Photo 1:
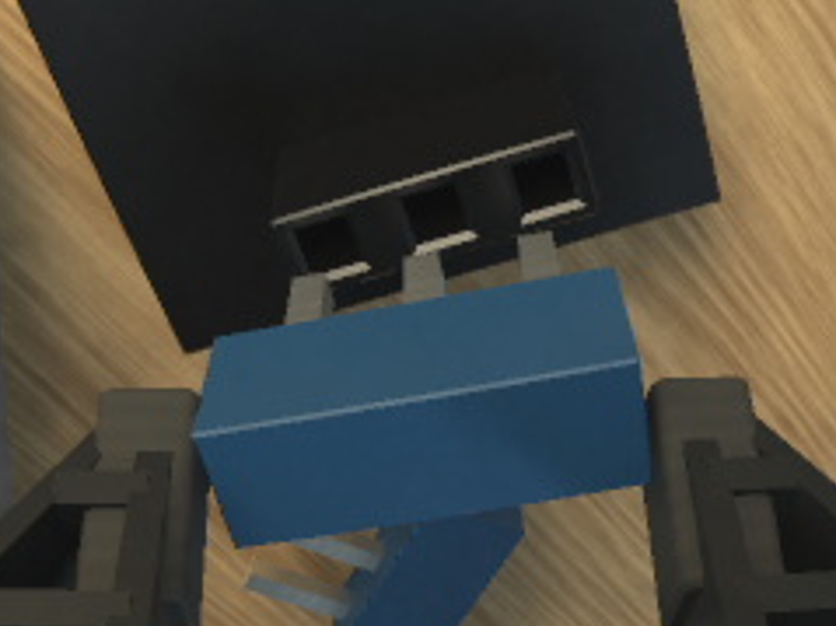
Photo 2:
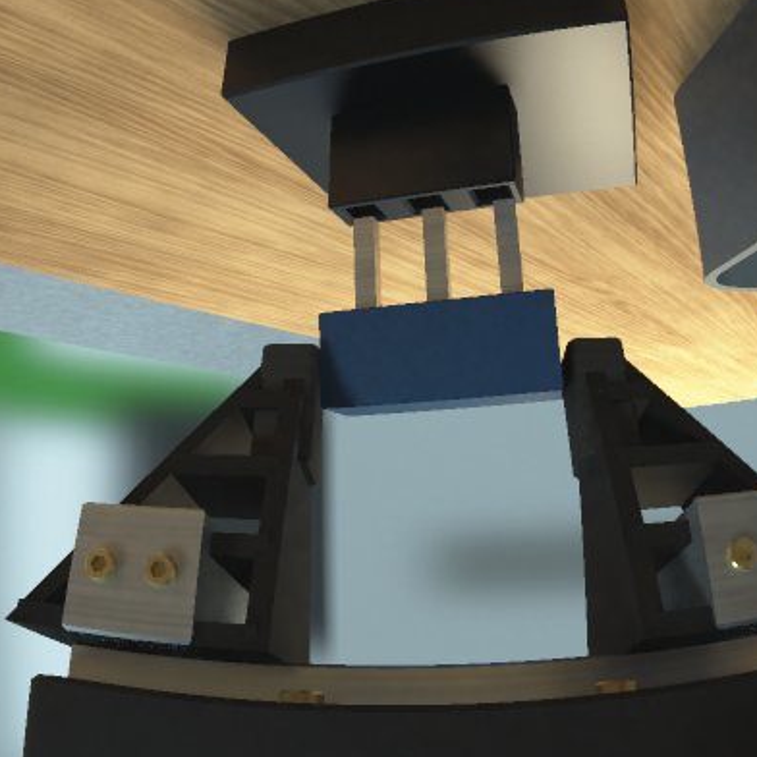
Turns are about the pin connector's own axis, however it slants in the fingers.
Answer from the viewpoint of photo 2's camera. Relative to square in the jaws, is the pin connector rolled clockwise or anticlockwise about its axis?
Anticlockwise
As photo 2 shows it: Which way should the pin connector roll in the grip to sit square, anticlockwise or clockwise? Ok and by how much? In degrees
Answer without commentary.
Clockwise, 12°
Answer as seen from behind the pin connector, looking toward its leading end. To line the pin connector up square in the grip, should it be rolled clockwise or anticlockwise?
Clockwise
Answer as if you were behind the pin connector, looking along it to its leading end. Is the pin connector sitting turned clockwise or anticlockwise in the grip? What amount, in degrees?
Anticlockwise, 12°
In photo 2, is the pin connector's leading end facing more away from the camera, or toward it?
Away
